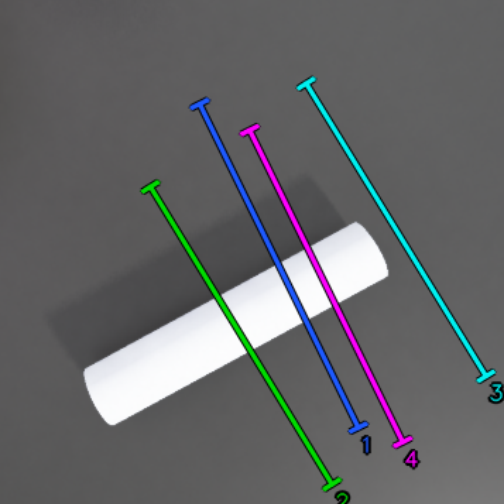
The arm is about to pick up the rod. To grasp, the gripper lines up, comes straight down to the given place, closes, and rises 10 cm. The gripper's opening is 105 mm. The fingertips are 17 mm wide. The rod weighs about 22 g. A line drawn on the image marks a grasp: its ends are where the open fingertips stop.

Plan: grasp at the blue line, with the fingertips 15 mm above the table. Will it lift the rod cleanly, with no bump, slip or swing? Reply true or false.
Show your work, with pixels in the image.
Open fingertips: [199, 103] and [358, 427]
Way in: clear.
The fingers overlap it by 4 mm from their tips.
They meet a corner or a slope.
That's too steep for friction to hold.
Answer: false
